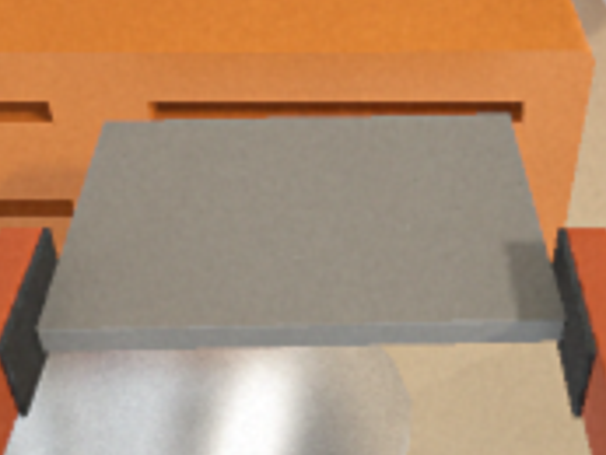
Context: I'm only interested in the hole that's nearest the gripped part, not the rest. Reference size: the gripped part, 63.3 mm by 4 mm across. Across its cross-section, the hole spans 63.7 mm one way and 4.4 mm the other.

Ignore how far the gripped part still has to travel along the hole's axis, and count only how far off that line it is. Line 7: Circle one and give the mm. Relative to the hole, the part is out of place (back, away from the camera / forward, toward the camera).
Forward, toward the camera, 4.8 mm
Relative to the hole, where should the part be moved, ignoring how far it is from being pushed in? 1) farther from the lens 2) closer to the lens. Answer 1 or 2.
1
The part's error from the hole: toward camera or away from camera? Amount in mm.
Toward camera, 4.8 mm.
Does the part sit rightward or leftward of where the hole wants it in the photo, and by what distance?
Leftward, 4.6 mm
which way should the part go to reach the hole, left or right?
right
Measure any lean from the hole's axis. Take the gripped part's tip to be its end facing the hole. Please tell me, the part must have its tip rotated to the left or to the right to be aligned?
To the right.
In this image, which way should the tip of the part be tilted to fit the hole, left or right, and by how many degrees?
Right, 2 degrees
